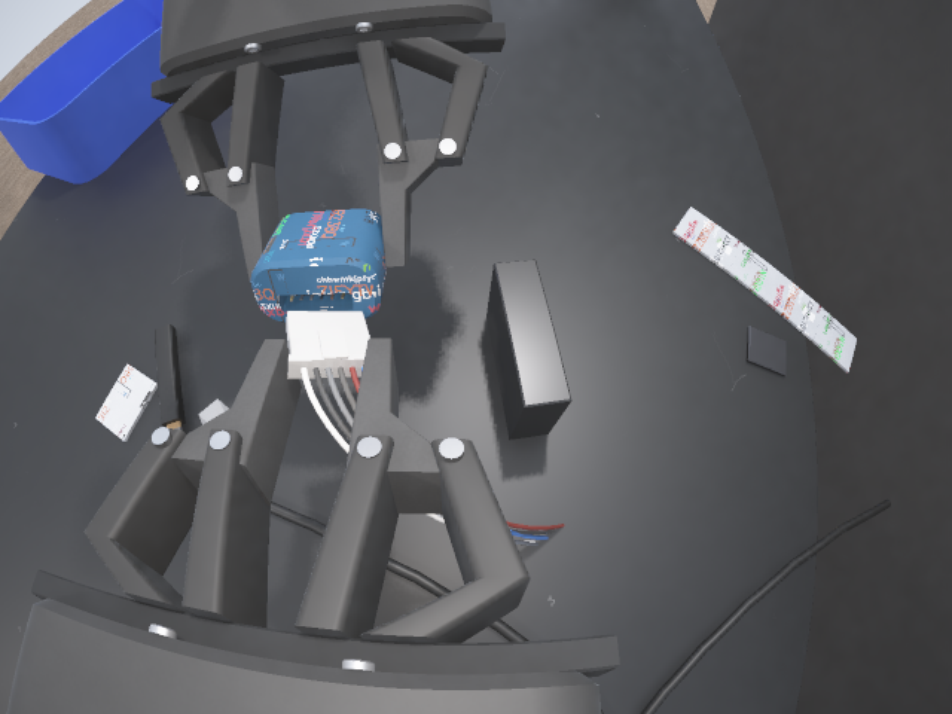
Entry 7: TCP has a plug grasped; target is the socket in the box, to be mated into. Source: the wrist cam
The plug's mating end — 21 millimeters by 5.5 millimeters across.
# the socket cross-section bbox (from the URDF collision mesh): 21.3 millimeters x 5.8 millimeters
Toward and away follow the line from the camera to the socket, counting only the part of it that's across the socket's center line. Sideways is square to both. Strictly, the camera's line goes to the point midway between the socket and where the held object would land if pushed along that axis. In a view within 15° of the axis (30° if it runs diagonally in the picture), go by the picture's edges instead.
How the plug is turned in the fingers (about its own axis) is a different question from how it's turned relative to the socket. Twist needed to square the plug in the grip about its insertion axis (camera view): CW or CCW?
CCW

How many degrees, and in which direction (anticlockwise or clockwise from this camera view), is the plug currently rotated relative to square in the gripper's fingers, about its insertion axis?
17°, clockwise

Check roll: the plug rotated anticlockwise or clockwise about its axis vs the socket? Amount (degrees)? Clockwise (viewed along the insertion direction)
Clockwise, 17 degrees

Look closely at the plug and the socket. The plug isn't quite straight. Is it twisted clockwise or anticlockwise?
clockwise

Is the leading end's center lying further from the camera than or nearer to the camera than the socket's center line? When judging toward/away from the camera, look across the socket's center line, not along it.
Further

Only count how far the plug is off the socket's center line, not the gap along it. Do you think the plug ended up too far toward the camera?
No

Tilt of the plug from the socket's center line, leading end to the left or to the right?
Left

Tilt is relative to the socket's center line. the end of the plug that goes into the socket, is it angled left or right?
left

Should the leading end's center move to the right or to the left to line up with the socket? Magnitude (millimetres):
Left, 3.8 mm

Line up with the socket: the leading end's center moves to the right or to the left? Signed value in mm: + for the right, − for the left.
-3.8

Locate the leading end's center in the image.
(324, 318)

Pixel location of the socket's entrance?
(315, 302)

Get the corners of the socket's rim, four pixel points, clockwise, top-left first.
(276, 295), (351, 292), (354, 309), (281, 311)

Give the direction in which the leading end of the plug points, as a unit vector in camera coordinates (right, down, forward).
[-0.32, -0.67, 0.67]

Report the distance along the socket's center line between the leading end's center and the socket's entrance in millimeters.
3.4 mm

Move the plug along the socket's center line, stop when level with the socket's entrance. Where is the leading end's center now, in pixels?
(326, 310)

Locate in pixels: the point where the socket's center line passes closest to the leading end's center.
(312, 310)
